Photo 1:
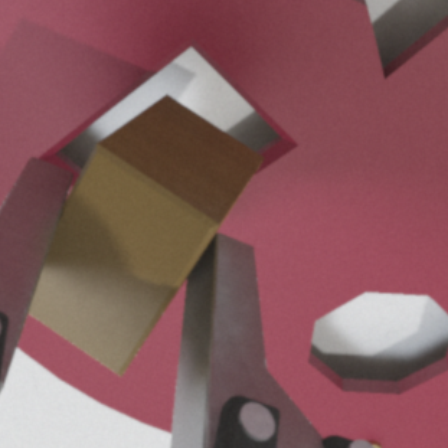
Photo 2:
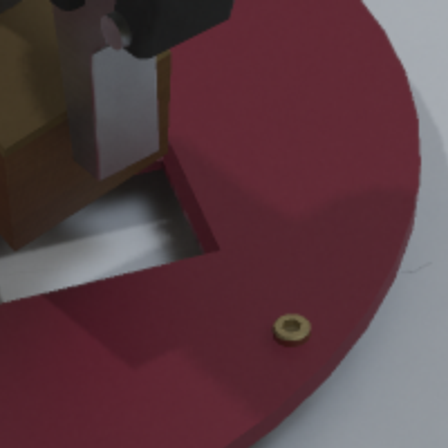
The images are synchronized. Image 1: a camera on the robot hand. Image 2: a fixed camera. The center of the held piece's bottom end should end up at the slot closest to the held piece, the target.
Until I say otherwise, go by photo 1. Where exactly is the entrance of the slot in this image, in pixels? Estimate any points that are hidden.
(167, 152)
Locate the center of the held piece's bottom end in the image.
(176, 191)
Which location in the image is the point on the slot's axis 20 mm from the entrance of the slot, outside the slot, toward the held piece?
(155, 223)
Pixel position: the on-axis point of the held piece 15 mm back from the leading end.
(144, 226)
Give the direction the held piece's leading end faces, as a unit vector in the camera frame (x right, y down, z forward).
[0.23, -0.26, 0.94]
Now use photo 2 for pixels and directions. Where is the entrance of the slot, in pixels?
(77, 221)
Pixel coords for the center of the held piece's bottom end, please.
(54, 160)
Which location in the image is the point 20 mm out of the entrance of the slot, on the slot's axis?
(62, 120)
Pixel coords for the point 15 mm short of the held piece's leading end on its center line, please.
(51, 107)
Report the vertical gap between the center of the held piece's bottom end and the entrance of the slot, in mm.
11.5 mm
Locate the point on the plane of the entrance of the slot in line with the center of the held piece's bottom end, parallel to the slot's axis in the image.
(63, 217)
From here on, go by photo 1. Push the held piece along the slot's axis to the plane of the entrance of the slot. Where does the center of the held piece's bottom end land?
(181, 153)
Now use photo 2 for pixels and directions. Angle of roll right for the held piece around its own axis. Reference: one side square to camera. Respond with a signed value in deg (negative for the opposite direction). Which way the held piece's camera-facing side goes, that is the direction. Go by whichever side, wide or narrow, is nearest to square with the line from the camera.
33
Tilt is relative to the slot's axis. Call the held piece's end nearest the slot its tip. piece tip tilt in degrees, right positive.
-3
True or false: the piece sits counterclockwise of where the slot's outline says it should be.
True.
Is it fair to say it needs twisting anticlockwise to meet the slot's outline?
No
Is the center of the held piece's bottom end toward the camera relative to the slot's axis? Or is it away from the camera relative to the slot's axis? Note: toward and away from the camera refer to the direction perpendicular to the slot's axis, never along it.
Away
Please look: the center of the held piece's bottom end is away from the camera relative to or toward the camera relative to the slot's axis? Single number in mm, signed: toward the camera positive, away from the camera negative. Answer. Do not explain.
-1.6
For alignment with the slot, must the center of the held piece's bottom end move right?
Yes
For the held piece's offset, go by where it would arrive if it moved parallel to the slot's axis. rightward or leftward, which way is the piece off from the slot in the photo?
leftward
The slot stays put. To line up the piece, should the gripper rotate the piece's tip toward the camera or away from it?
Rotate the tip 21° toward the camera.
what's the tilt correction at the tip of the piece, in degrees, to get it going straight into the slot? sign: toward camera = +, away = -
+21°
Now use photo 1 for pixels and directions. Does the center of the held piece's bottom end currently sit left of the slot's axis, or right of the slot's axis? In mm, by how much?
Right, 2.6 mm
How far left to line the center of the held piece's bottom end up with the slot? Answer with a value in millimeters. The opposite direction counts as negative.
2.6
